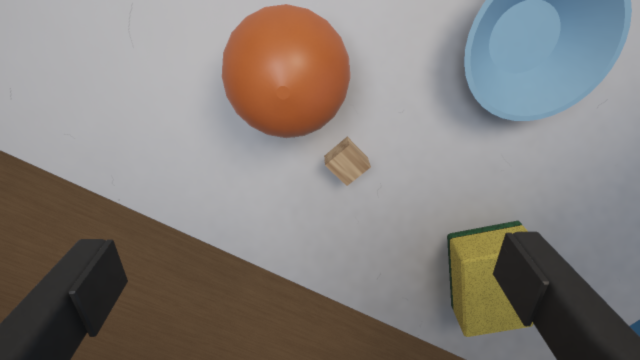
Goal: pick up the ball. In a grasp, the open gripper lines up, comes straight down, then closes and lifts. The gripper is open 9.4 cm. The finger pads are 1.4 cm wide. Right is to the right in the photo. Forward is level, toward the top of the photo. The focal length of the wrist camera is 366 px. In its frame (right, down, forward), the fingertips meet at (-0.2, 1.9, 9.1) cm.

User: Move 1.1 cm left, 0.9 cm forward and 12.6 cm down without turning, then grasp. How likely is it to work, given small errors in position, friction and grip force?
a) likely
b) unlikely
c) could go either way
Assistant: c

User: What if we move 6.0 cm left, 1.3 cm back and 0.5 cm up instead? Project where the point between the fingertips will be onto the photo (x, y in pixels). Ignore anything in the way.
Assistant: (76, 315)

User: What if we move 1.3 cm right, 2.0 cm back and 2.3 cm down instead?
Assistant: (351, 254)

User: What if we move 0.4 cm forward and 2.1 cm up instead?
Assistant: (312, 314)

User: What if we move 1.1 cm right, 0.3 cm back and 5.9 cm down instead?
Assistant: (339, 160)

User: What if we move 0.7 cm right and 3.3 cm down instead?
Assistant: (331, 187)

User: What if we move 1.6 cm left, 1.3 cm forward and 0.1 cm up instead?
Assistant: (242, 216)

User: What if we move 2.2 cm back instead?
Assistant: (313, 317)

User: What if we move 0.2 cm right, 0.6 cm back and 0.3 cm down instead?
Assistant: (318, 268)
